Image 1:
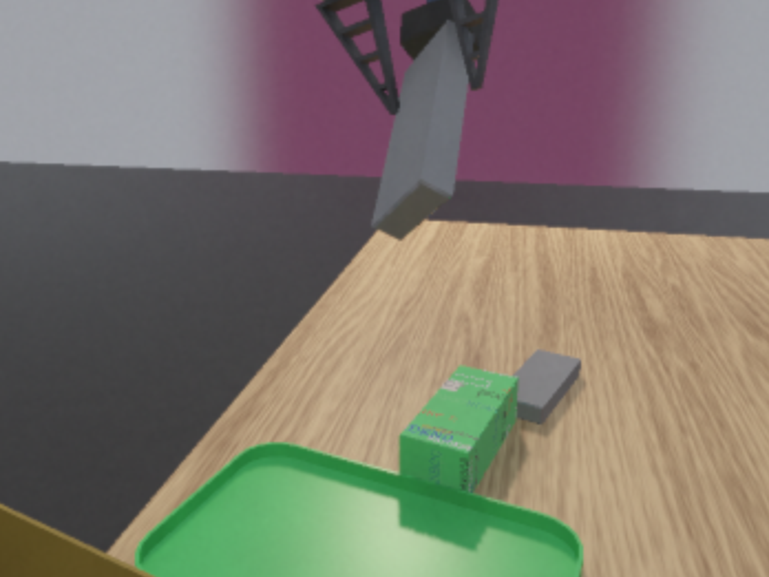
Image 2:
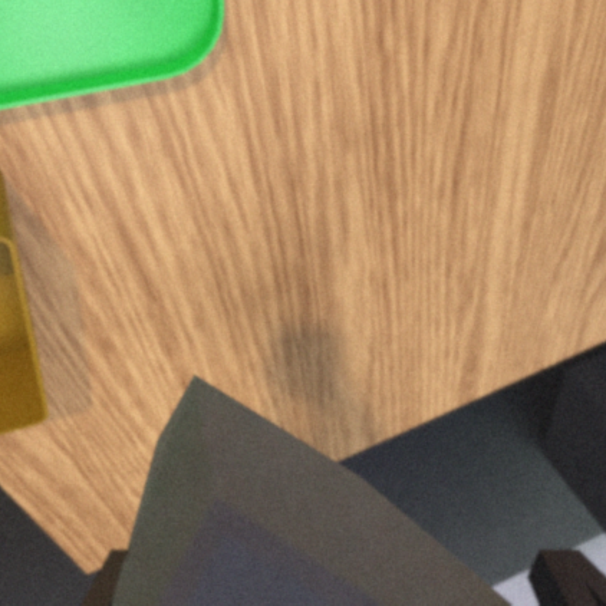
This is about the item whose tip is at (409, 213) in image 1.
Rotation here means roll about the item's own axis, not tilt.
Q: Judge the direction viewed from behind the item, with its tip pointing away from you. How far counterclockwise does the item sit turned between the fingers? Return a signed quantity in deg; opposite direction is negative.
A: -31
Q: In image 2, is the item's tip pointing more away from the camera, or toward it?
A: Away
